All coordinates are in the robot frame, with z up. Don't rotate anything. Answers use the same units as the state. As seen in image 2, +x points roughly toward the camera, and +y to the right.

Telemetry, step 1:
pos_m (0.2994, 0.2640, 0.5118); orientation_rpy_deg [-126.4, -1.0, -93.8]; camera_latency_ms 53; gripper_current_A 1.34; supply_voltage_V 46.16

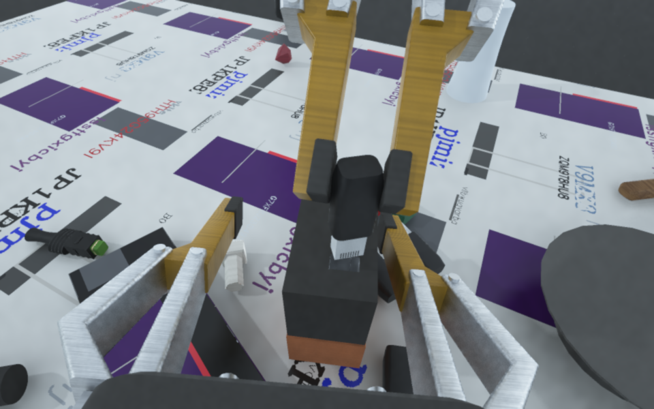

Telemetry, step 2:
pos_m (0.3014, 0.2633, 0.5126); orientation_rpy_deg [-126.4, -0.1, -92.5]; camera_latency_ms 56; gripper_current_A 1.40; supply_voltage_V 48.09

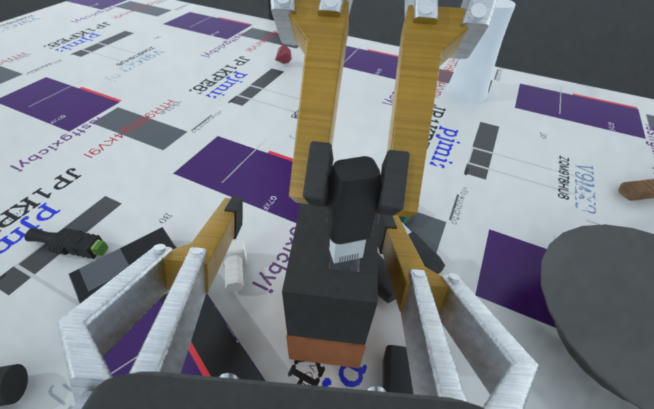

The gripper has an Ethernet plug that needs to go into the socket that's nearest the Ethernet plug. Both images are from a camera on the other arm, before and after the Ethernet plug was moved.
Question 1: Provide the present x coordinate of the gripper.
0.3014
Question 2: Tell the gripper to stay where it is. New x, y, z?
(0.3014, 0.2633, 0.5126)
